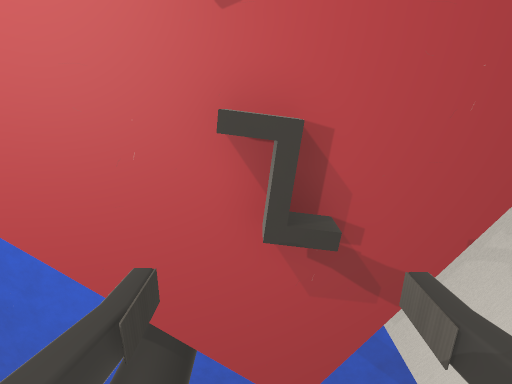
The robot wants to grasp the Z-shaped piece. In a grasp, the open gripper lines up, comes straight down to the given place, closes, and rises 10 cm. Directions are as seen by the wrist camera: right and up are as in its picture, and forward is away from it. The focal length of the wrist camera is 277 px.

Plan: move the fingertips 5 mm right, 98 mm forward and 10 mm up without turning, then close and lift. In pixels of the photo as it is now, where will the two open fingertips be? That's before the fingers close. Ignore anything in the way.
(208, 230) and (342, 232)

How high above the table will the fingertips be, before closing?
12 mm

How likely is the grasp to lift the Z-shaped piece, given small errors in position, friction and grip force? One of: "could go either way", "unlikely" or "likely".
likely
